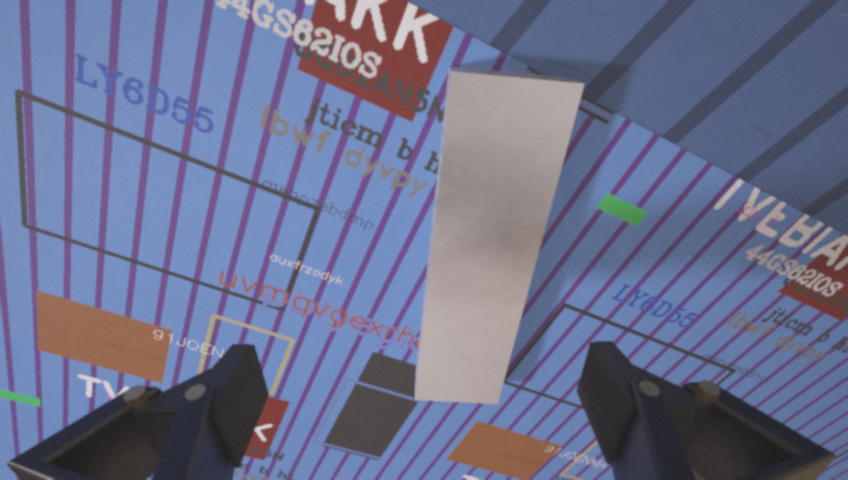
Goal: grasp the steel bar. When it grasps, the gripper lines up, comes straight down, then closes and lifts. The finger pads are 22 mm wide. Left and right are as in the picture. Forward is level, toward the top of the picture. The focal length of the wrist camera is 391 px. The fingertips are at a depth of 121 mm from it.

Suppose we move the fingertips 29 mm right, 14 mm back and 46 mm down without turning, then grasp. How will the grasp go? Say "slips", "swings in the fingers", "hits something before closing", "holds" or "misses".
holds
